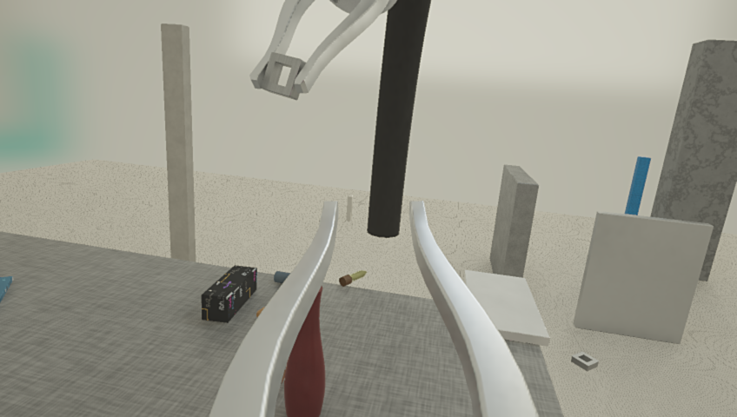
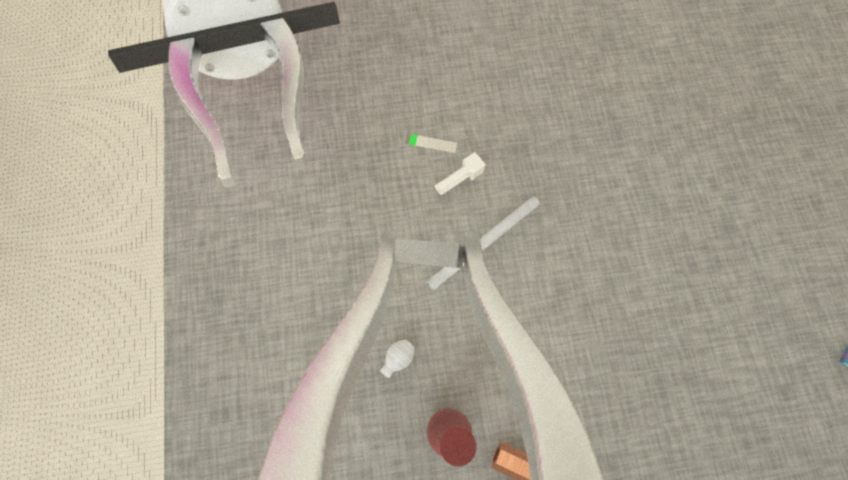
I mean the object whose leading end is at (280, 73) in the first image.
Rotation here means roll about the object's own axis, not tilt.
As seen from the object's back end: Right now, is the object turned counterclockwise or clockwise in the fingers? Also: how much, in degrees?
9.4° counterclockwise

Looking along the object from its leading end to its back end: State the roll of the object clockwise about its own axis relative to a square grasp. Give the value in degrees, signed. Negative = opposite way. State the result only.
9.4
